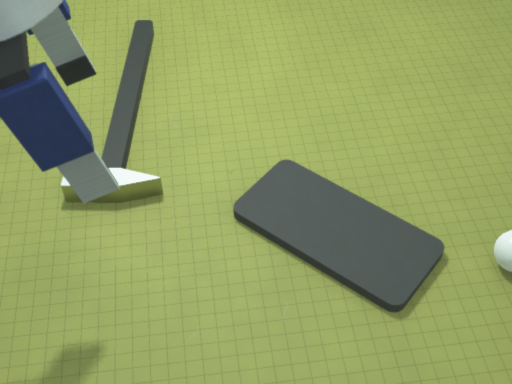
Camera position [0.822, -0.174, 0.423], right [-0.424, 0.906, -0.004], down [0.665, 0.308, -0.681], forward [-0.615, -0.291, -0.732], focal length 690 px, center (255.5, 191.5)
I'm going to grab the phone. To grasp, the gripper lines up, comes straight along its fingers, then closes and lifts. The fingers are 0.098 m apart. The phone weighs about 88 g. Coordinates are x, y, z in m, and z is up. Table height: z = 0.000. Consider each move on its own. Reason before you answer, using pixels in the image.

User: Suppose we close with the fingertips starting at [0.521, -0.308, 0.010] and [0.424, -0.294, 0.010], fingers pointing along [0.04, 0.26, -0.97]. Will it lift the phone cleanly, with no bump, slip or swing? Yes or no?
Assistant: Open fingertips: [265, 245] and [329, 169]
Their height above the table: 0.010 m
Way in: clear.
The fingers overlap it by 0.003 m from their tips.
Width at the pads: 0.075 m
Once gripped, the pads press on it about 10° from head-on.
Weight: about 88 g
Center of mass: [335, 229]
The pads can hold that.
Answer: Yes

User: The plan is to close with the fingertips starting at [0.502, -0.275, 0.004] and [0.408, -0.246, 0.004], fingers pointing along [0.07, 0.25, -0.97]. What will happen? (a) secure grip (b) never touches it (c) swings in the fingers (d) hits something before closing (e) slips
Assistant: Open fingertips: [316, 246] and [388, 178]
Their height above the table: 0.004 m
Way in: a finger hits the phone at [303, 235].
Answer: d
